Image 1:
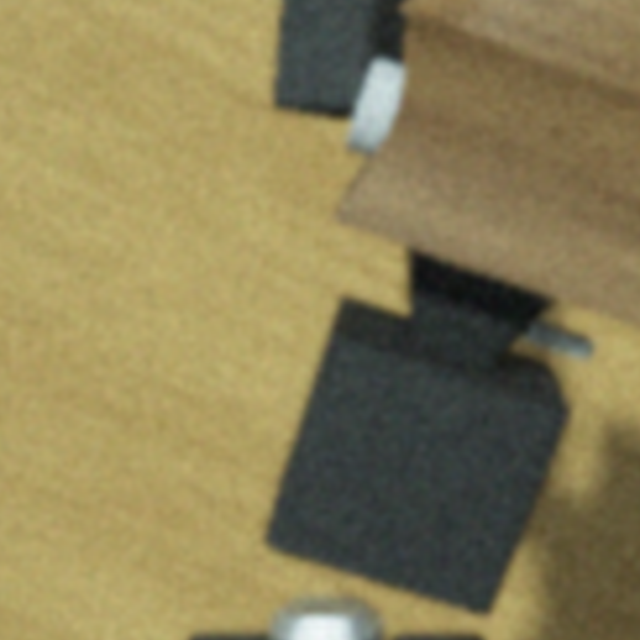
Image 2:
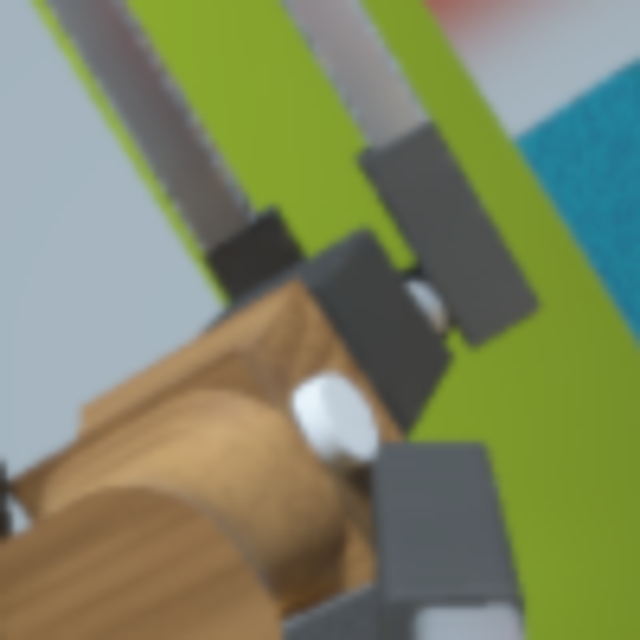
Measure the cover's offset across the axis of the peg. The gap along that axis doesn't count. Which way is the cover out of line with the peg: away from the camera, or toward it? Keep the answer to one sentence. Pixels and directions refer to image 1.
It is out of line toward the camera.

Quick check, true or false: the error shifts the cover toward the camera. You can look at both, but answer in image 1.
True

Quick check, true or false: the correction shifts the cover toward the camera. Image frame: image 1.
False

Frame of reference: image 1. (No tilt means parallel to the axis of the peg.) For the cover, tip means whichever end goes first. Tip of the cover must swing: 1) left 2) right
2

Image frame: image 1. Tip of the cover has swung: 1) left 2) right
1

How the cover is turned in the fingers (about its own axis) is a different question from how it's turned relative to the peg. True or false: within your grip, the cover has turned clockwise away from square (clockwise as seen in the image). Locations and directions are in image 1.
False

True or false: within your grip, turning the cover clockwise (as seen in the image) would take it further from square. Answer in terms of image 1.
False

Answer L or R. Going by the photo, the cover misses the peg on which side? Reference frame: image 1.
R

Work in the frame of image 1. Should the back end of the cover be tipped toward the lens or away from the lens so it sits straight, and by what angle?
Toward the lens, 7°

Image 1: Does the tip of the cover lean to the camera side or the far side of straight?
It leans to the camera side, by 7°.

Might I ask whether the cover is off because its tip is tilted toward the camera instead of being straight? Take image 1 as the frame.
Yes
